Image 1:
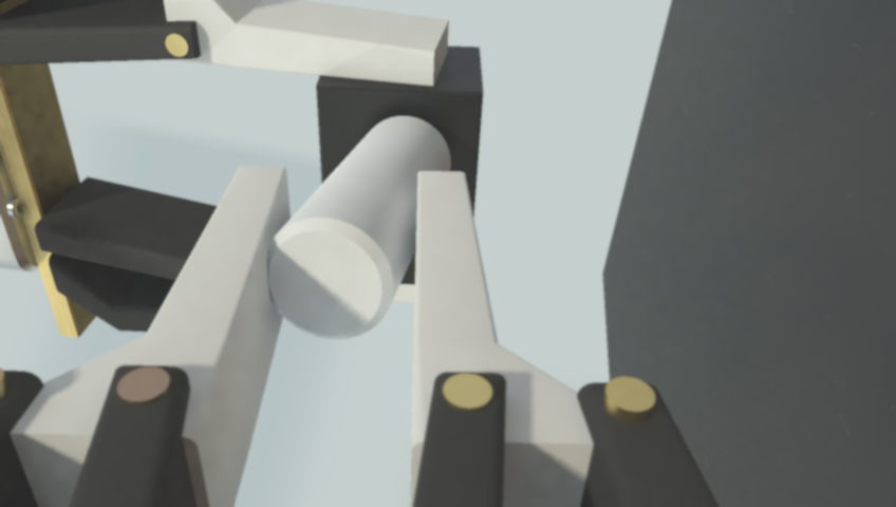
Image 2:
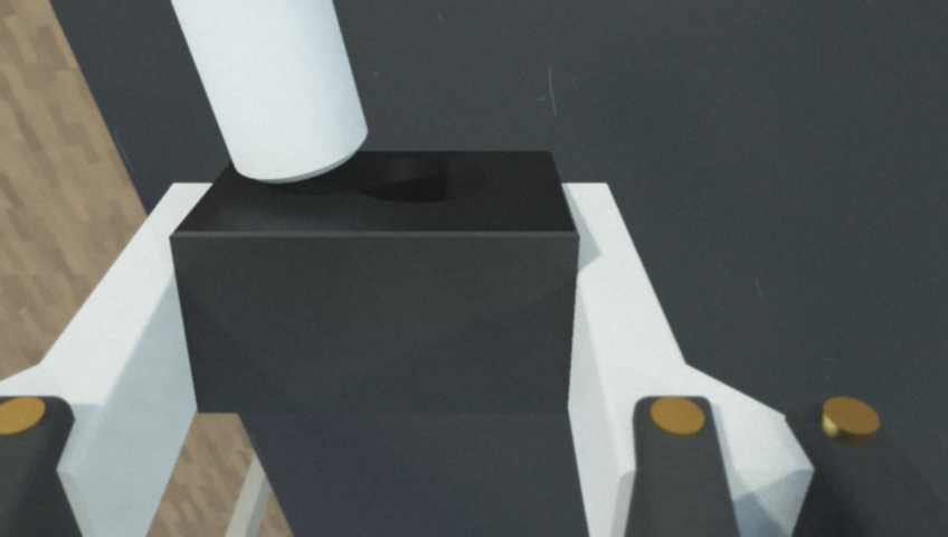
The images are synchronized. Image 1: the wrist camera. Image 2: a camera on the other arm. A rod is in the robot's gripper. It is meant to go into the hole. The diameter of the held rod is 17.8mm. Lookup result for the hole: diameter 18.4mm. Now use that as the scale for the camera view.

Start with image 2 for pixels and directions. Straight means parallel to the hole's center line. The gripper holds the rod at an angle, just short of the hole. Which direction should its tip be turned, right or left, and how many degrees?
Left, 11.8 degrees
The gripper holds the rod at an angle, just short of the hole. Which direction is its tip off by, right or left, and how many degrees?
Right, 11.8 degrees
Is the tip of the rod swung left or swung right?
It's swung right.
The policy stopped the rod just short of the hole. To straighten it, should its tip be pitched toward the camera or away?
Its tip should be pitched toward the camera.
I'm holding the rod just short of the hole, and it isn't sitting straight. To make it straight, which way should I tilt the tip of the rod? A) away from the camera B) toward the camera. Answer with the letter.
B
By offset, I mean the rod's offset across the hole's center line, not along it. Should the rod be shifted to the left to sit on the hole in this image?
No
